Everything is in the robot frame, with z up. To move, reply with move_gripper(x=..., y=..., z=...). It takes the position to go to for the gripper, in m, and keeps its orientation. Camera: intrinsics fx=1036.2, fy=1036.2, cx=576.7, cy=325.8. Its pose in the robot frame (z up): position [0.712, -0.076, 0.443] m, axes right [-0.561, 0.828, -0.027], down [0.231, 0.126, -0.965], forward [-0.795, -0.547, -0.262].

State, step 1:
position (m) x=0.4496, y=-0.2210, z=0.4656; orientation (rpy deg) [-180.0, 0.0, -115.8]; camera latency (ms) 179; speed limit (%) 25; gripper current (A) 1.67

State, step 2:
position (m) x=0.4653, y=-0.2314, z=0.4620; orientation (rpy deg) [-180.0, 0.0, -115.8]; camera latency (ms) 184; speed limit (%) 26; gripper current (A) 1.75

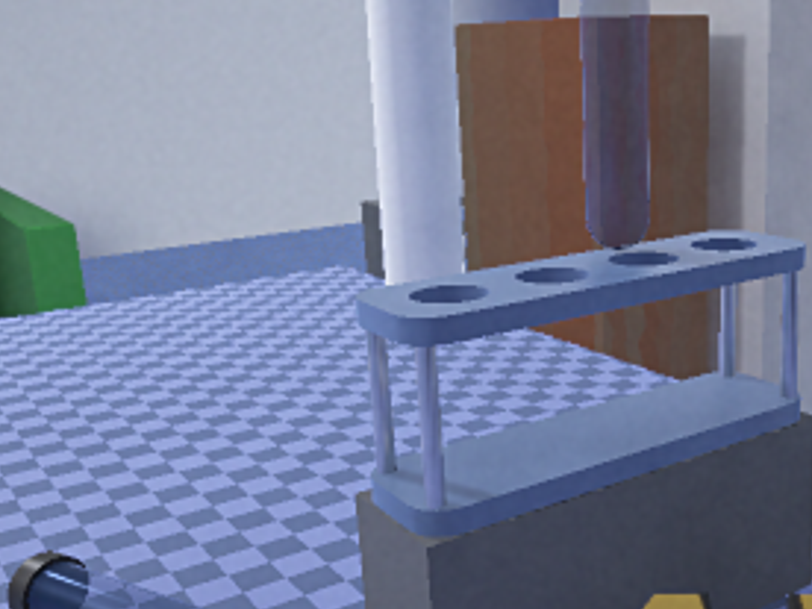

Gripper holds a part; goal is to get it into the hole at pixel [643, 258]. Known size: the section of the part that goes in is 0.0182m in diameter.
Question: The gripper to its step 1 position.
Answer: move_gripper(x=0.4496, y=-0.2210, z=0.4656)
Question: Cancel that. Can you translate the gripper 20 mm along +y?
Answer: move_gripper(x=0.4653, y=-0.2114, z=0.4620)
